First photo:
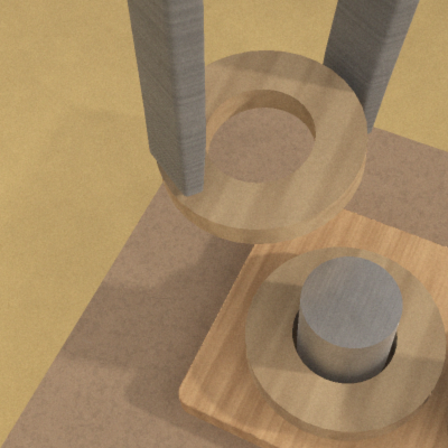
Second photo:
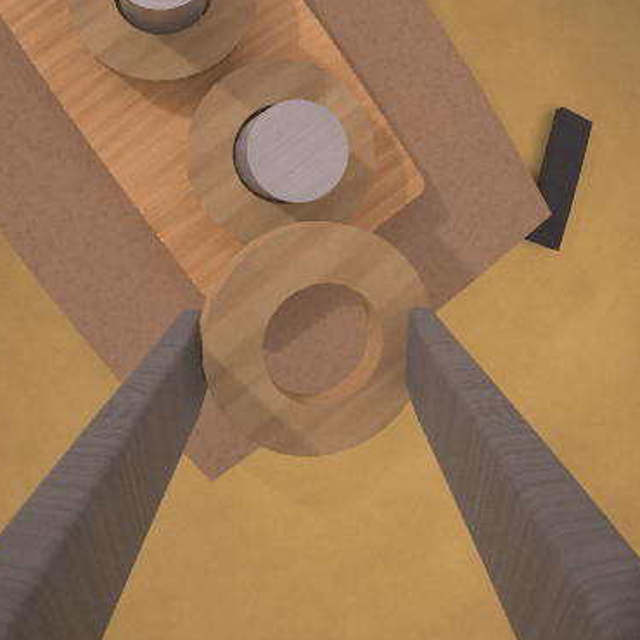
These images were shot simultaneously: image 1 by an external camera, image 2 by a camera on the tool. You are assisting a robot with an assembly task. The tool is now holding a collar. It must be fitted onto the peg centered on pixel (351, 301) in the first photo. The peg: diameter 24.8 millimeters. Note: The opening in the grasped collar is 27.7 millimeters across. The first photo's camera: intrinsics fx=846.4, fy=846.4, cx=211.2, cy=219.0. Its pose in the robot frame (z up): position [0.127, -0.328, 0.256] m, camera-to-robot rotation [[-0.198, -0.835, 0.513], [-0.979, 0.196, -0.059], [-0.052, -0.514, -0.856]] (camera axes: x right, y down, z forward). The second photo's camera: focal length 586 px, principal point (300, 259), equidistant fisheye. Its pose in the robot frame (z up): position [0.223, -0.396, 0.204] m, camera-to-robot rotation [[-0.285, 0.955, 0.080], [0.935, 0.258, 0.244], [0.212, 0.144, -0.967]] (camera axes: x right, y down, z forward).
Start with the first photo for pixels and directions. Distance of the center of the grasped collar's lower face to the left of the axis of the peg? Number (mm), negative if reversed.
25.4
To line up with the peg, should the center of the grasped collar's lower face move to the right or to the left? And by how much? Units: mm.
Right, 25.4 mm
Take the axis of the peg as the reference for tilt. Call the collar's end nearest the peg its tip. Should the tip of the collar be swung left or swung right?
It should be swung left.
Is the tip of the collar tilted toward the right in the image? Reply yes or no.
yes
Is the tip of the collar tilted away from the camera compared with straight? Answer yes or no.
yes
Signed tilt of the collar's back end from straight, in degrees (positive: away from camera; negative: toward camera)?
-4°
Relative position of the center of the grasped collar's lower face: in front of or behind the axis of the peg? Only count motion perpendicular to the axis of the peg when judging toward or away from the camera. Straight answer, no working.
Behind
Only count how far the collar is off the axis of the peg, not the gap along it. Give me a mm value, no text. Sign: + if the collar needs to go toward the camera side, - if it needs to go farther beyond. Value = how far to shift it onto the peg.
33.9
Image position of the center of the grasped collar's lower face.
(261, 152)
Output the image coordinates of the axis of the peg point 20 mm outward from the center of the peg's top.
(359, 262)
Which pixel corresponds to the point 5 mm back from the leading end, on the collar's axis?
(260, 141)
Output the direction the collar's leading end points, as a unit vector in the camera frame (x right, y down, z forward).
[0.11, 0.46, 0.88]
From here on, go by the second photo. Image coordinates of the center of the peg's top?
(298, 150)
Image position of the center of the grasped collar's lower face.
(313, 336)
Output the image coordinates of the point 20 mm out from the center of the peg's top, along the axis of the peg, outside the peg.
(319, 147)
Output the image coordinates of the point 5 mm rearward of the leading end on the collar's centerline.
(320, 342)
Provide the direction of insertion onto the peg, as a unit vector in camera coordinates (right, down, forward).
[-0.21, -0.14, 0.97]
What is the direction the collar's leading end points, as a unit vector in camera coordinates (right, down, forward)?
[-0.29, -0.12, 0.95]
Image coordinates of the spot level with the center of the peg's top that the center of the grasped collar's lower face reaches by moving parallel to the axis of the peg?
(301, 323)
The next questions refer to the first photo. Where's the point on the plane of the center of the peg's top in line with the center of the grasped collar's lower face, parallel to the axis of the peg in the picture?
(261, 178)
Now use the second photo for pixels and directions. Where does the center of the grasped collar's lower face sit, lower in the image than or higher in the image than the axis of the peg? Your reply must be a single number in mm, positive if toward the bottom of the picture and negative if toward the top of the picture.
42.3
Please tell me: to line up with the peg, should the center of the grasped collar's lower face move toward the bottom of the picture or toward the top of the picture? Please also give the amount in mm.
Up, 42.3 mm
